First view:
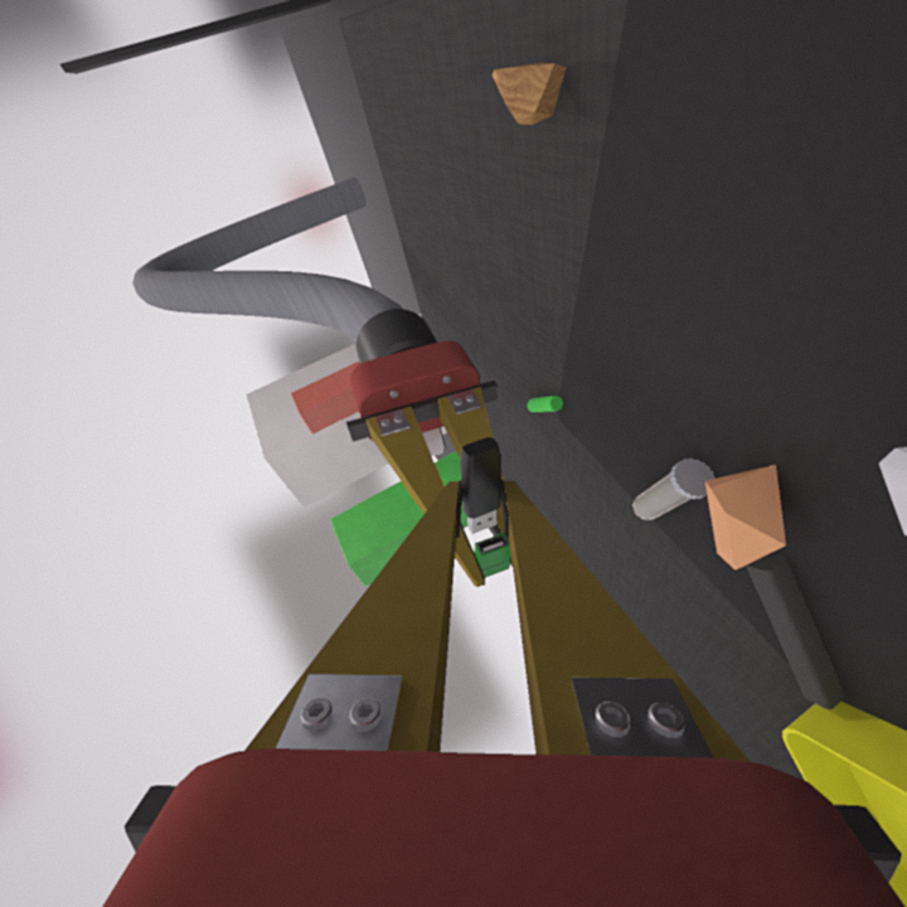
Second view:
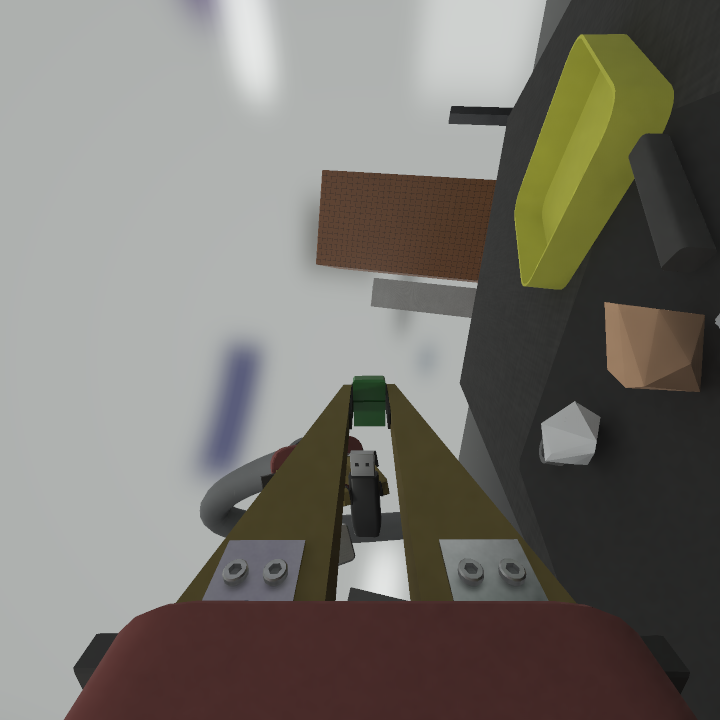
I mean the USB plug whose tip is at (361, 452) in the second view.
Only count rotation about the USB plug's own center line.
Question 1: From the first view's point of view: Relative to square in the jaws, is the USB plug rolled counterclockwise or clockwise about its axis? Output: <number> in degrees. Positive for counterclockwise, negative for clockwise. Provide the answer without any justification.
27
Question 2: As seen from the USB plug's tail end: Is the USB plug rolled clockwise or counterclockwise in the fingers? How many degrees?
27° counterclockwise
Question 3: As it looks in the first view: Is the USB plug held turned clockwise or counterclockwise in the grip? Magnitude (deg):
27° counterclockwise
